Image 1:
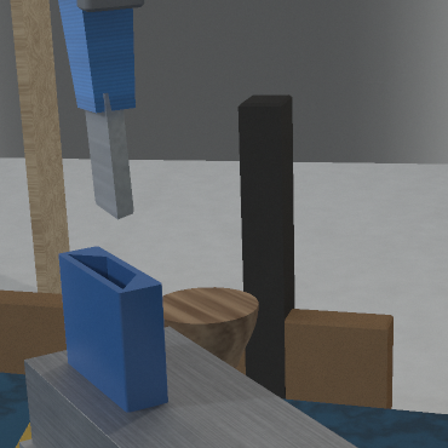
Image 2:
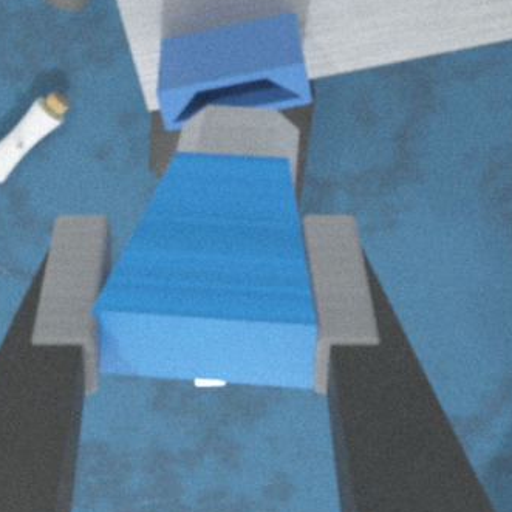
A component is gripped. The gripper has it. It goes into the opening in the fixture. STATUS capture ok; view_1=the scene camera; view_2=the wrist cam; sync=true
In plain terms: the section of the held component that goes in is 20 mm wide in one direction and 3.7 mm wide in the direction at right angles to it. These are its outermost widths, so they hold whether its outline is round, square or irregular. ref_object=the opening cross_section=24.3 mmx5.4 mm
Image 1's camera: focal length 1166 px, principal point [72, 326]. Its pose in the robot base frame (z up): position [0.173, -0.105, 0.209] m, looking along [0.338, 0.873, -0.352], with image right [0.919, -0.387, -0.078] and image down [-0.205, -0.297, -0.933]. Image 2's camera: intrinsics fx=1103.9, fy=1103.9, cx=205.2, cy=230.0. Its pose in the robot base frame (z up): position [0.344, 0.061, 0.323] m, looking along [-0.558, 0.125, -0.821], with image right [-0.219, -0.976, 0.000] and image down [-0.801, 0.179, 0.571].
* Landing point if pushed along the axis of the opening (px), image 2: [239, 87]
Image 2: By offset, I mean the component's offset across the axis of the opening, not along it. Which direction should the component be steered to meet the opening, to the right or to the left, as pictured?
It should be steered to the left.
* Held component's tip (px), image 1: [116, 210]
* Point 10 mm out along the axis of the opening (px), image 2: [235, 124]
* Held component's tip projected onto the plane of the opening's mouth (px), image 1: [120, 268]
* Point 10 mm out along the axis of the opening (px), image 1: [103, 213]
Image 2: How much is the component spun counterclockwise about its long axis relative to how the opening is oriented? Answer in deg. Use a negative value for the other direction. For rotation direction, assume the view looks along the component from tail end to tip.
-13
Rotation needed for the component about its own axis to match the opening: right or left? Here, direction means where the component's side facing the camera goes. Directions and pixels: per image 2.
Left
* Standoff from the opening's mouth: 10.6 mm
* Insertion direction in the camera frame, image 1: [0.08, 0.93, 0.35]
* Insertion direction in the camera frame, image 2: [0.00, -0.57, 0.82]
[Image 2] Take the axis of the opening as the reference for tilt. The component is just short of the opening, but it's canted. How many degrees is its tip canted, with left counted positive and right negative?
-6°
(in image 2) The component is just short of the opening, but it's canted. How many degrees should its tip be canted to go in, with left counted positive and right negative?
+6°
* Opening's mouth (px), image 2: [234, 97]
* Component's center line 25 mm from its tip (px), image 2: [228, 197]
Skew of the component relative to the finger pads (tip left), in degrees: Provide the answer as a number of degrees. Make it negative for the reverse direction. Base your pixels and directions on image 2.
-6
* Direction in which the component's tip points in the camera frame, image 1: [0.12, 0.96, 0.25]
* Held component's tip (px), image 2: [241, 115]
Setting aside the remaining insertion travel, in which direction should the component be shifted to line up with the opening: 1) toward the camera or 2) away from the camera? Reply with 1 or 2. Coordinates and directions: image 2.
2
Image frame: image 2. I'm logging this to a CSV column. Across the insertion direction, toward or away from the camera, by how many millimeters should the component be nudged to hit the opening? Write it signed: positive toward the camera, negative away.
-2.0
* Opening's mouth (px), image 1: [107, 268]
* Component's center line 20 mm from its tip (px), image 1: [104, 94]
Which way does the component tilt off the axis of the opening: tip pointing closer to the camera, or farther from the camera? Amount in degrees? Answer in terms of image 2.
1° closer
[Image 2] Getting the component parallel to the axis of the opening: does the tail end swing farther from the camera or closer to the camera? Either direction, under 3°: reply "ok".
ok
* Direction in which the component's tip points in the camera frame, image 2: [0.11, -0.58, 0.80]
